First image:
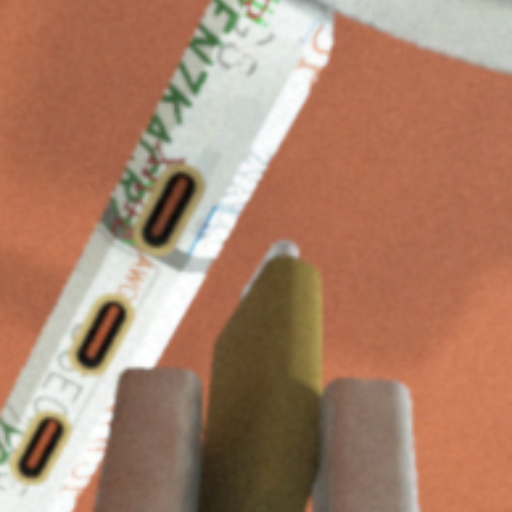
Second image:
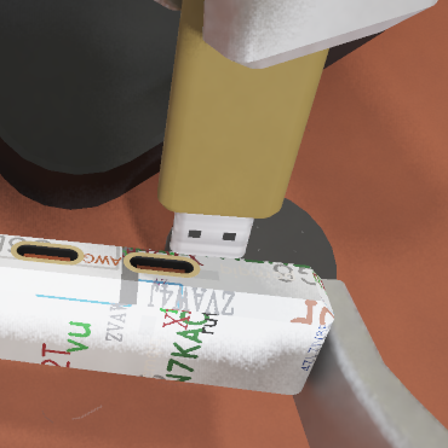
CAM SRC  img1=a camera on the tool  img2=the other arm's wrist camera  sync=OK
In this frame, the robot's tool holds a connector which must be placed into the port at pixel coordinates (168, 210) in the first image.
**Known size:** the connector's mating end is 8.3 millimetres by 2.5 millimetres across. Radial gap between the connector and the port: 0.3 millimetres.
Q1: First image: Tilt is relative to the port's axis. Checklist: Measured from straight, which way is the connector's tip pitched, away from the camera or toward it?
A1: The tip is pitched 3.6° toward the camera.

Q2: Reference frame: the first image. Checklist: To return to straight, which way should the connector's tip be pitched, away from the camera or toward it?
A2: The tip should be pitched 3.6° away from the camera.

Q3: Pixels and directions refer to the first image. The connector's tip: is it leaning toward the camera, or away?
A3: toward

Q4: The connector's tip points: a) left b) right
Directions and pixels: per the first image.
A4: a

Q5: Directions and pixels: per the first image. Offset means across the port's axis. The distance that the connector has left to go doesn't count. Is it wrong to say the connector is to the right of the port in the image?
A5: No
